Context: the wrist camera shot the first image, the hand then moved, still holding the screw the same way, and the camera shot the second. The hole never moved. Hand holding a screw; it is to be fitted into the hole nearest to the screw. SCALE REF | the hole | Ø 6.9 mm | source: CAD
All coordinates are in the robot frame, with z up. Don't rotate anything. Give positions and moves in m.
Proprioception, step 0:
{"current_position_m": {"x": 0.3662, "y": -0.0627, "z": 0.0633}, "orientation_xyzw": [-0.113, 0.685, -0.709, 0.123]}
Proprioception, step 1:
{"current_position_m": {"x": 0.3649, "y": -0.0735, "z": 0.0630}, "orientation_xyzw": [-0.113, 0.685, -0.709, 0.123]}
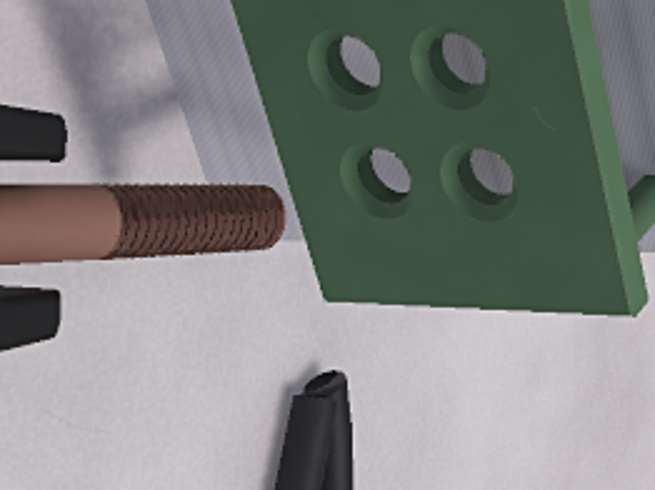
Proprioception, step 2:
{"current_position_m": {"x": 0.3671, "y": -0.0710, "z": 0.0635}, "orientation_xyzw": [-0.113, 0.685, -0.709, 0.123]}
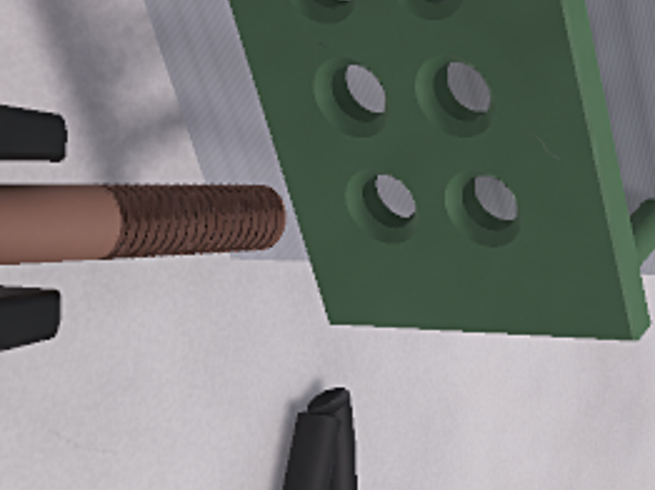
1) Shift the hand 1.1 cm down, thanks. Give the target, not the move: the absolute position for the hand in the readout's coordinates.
{"x": 0.3671, "y": -0.0710, "z": 0.0525}
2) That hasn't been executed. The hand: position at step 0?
{"x": 0.3662, "y": -0.0627, "z": 0.0633}
